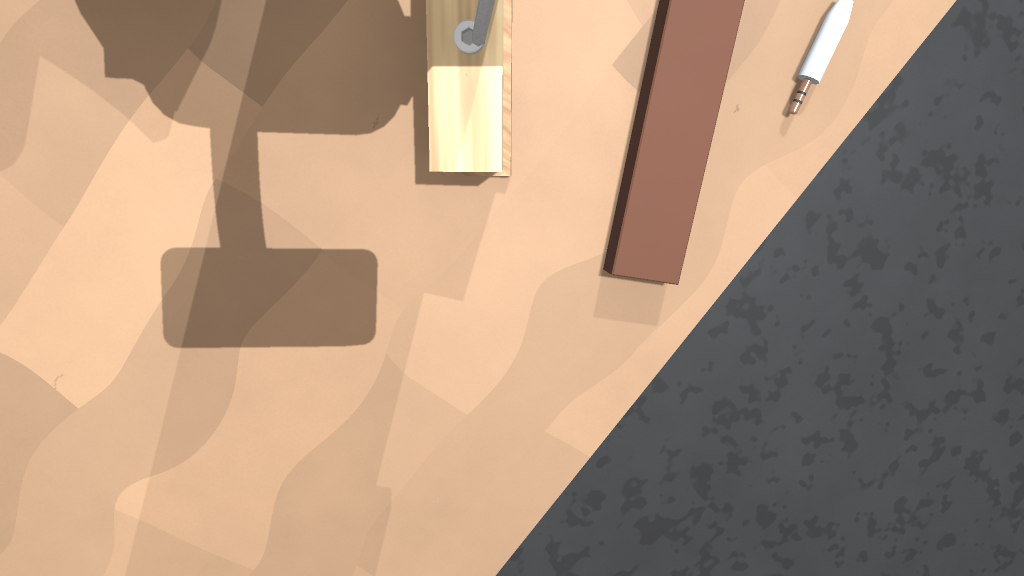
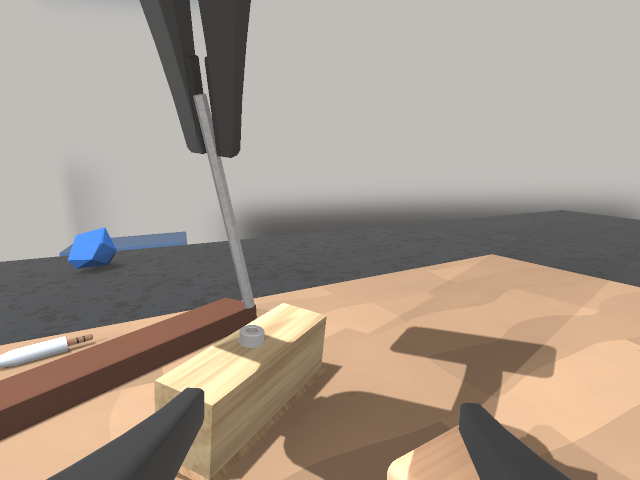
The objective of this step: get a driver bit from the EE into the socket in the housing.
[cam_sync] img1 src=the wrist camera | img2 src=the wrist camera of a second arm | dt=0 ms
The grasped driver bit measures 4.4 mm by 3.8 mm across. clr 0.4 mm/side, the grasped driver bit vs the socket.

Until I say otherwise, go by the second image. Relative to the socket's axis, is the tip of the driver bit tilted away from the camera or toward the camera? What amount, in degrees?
away, 8°
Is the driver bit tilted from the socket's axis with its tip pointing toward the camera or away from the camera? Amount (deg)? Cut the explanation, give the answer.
away, 8°
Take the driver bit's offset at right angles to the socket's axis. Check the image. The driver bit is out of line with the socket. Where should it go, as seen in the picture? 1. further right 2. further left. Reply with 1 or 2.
1
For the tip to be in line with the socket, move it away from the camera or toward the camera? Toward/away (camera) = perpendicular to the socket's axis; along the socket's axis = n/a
toward
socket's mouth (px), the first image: (468, 36)
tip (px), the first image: (478, 39)
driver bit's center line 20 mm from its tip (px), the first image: (484, 10)
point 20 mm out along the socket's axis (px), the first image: (464, 25)
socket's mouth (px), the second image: (252, 329)
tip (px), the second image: (249, 306)
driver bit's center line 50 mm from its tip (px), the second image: (221, 188)
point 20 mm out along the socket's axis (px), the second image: (254, 283)
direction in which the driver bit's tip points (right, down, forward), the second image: [0.14, 0.91, 0.40]
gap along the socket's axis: 8.7 mm
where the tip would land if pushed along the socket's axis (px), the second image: (248, 325)
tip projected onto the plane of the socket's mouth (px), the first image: (479, 43)
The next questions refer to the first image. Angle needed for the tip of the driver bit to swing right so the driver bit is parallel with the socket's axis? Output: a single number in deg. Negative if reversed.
8
